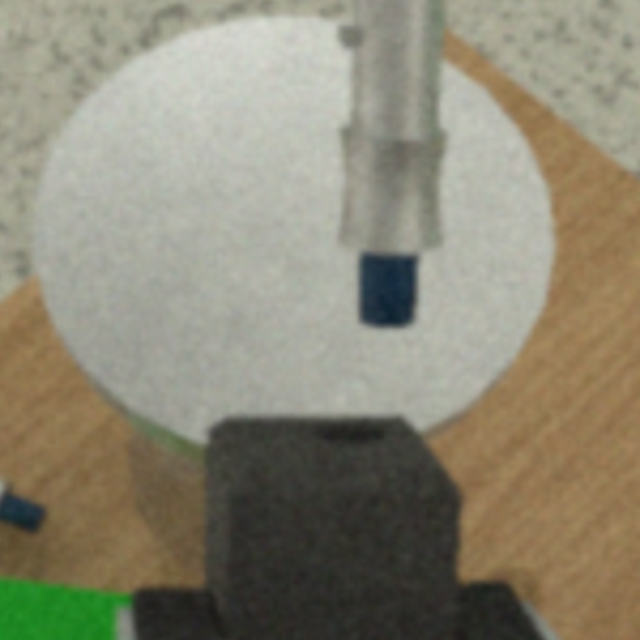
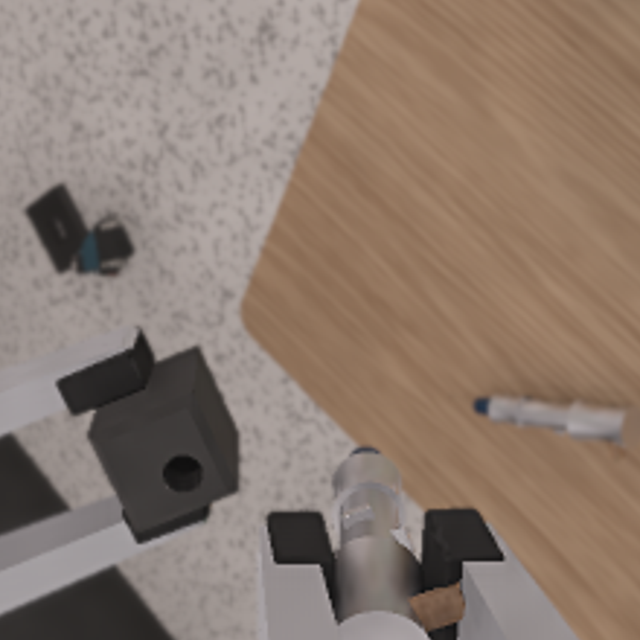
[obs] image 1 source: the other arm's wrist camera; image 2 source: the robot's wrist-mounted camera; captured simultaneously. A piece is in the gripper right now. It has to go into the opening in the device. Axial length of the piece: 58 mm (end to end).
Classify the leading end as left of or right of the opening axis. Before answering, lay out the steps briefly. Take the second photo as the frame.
Leading end at [365, 462], opening at [183, 474]
Gap along the axis ≈ 3.5 mm
Pushed straight in, it lands at [363, 454]
Its miss has a component of 181.4 px right
Scale that way ≈ 6.16 px/mm
Offset = 181.4 / 6.16 = 29.4 mm
So: right
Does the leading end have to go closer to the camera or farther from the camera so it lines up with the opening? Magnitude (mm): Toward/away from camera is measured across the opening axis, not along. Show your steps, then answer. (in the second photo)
The second photo: leading end at [365, 462], opening at [183, 474]
The first photo: leading end at [386, 320], opening at [349, 432]
Let g be the gap along the axis, d the offset away from the second photo's camera, and s the offset to the right in the second photo
s ≈ 29.4 mm
In the second photo it looks -5.0 mm out along the axis: 0.39 g + 0.9 d - 0.17 s = -5.0
In the first photo it looks 11.4 mm out along the axis: 0.96 g - 0.04 d + 0.27 s = 11.4
Solving: g = 3.5 mm, d = -1.5 mm
So: farther, 1.5 mm
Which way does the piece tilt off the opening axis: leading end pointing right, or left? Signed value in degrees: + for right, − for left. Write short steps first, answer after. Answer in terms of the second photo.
Leading end at [365, 462]
50 mm back along its center line: [375, 624]
If it were straight, that would be at [404, 619]
The difference has a component of 29.2 px left
At about 8.25 px/mm, that's 29.2 / 8.25 = 3.5 mm
Its rear end leans asin(3.5 / 50) = 4° that way, so its leading end points right
So: 4
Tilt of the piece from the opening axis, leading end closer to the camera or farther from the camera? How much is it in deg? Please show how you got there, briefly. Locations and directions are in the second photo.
Leading end at [365, 462]
50 mm back along its center line: [375, 624]
If it were straight, that would be at [404, 619]
The difference has a component of 3.9 px farther from the camera
At about 7.29 px/mm, that's 3.9 / 7.29 = 0.5 mm
Its rear end leans asin(0.5 / 50) = 1° that way, so its leading end points closer to the camera
So: closer, 1°
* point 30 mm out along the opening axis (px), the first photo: [361, 83]
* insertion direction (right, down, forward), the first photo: [-0.01, 0.97, 0.26]
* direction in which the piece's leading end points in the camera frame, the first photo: [0.00, 0.95, 0.33]
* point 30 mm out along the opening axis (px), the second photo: [173, 557]
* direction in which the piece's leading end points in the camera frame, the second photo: [0.06, -0.33, 0.94]
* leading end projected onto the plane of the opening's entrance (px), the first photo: [385, 354]
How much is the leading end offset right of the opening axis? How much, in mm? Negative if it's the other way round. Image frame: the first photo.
3.1
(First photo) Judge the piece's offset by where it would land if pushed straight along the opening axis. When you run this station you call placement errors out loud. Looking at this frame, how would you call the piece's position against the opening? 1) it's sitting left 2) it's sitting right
2
